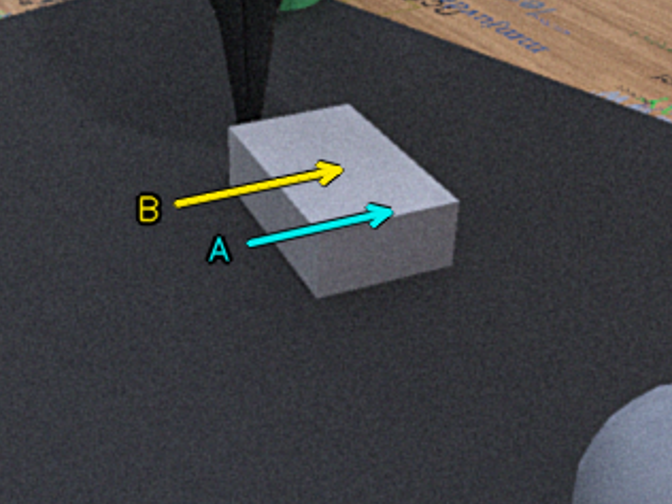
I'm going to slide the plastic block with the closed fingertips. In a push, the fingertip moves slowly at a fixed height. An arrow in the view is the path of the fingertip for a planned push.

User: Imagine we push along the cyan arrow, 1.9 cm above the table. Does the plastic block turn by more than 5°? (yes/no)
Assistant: yes
